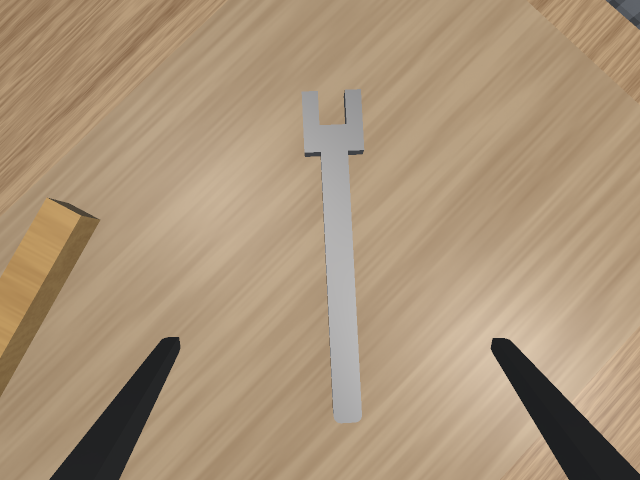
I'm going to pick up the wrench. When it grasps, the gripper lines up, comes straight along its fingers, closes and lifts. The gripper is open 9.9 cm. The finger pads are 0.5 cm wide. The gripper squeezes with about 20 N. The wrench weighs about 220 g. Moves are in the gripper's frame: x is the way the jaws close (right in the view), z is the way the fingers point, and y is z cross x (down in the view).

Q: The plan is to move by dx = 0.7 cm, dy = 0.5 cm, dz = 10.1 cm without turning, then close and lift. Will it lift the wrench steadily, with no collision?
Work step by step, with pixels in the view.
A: Open fingertips: [250, 241] and [428, 242]
Their height above the table: 0.4 cm
Way in: clear.
The fingers overlap it by 0.6 cm from their tips.
Width at the pads: 1.4 cm
Once gripped, the pads press on it head-on.
Weight: about 220 g
Center of mass: [338, 237]
The pads can hold that.
Answer: Yes.

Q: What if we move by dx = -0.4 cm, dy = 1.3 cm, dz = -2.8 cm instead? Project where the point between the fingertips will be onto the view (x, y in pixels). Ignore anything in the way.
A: [326, 448]

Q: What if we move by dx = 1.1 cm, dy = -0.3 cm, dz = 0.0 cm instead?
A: [370, 334]
